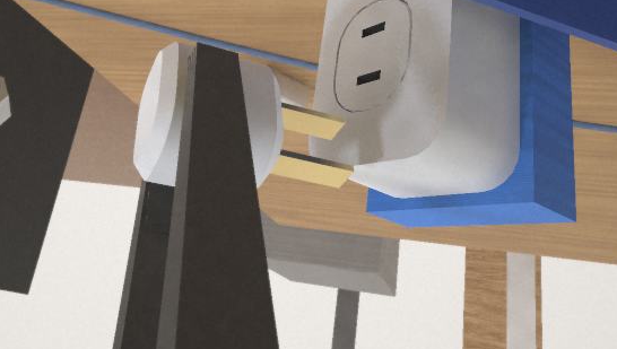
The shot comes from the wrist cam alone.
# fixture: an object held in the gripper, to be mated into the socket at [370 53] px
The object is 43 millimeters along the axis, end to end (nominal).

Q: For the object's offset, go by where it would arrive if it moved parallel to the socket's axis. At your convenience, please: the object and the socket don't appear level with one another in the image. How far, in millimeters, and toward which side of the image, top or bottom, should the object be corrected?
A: Toward the top, 23 mm
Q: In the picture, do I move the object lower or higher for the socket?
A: Move it higher in the picture.
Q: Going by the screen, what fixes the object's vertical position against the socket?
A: Bring it higher
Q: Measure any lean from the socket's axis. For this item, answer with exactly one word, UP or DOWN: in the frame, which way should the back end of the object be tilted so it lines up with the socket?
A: UP
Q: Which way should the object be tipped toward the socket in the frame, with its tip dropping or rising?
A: dropping
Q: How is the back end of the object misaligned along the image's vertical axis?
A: Tilted down
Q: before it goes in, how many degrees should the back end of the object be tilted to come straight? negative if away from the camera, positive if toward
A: +12°
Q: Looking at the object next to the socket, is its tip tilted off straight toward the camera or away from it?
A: Its tip is tilted off toward the camera.
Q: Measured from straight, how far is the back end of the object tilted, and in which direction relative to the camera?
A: 12°, away from the camera
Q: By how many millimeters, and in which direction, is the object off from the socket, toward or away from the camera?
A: 13 mm toward the camera
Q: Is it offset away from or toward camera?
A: Toward
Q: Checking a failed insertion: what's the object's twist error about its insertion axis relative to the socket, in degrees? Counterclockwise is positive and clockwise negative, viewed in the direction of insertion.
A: 24°
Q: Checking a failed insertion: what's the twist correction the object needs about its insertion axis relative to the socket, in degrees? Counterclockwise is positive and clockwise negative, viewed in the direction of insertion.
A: -24°
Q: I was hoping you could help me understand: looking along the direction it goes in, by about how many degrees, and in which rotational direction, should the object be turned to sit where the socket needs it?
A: 24° clockwise
